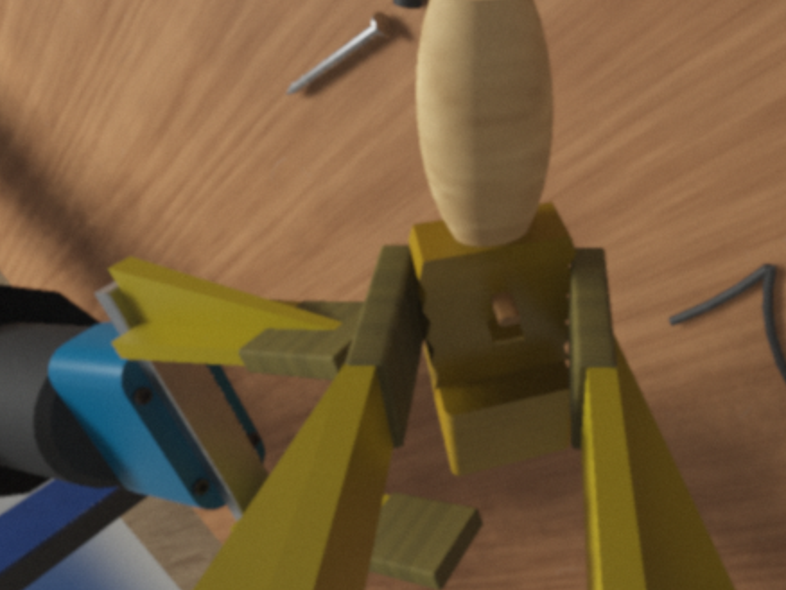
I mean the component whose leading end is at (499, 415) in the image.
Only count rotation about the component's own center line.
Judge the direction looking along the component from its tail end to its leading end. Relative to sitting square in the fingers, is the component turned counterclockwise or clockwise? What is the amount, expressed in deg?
counterclockwise, 17 degrees
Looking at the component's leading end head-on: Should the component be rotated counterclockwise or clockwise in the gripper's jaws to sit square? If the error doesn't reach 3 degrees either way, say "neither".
counterclockwise
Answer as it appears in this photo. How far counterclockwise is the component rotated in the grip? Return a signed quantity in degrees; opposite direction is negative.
17
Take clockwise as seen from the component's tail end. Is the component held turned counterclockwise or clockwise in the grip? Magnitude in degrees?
counterclockwise, 17 degrees
